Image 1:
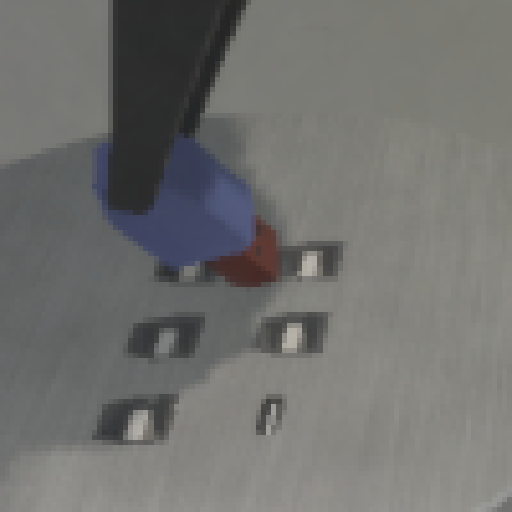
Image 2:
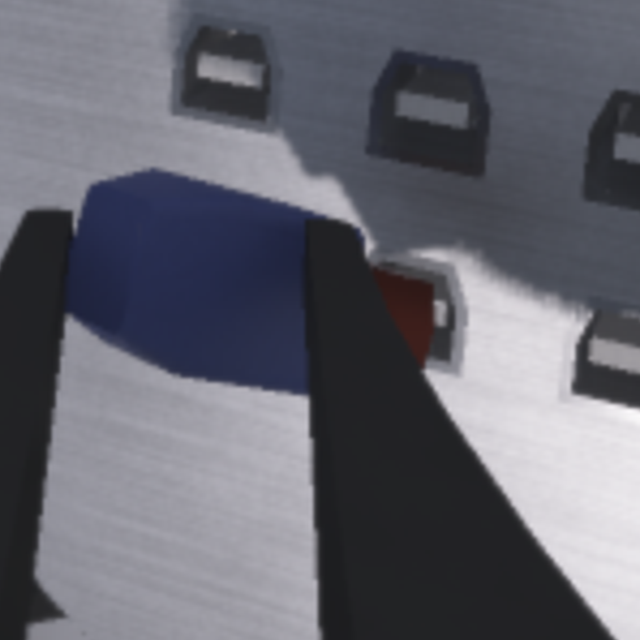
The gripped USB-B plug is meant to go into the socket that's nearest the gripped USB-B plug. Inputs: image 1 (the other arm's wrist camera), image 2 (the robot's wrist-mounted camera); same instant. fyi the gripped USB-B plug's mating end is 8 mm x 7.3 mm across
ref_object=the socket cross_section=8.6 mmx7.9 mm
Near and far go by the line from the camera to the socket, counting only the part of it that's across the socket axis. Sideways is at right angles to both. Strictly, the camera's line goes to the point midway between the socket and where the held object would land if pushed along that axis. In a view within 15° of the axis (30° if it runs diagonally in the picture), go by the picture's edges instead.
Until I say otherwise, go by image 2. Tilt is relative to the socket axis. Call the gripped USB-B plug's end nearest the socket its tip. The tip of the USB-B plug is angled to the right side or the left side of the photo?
It is angled to the right side.
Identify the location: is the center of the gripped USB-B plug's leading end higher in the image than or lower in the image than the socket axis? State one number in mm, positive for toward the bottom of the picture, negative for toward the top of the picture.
-4
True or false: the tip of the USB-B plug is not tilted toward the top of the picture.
True
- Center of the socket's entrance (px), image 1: (291, 333)
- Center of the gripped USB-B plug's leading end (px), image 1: (256, 263)
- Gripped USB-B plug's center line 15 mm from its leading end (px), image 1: (200, 220)
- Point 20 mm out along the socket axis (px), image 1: (274, 222)
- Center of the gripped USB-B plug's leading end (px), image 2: (398, 318)
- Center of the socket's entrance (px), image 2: (408, 309)
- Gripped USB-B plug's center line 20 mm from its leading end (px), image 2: (232, 282)
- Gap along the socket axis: 12 mm
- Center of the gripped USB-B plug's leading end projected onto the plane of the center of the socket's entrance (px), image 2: (431, 272)
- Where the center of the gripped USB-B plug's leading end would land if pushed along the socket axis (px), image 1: (266, 327)
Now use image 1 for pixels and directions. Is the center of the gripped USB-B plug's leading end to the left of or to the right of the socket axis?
Left
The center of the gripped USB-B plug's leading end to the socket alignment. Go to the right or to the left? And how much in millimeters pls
3 mm right
